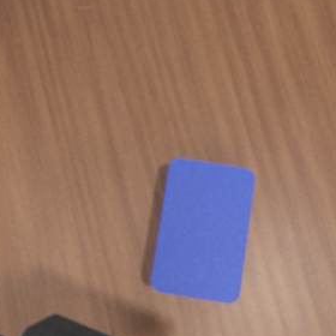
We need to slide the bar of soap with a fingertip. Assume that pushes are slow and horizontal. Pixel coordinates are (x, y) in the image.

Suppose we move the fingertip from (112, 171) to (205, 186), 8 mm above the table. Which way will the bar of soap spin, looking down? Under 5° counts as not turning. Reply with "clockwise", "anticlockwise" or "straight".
clockwise
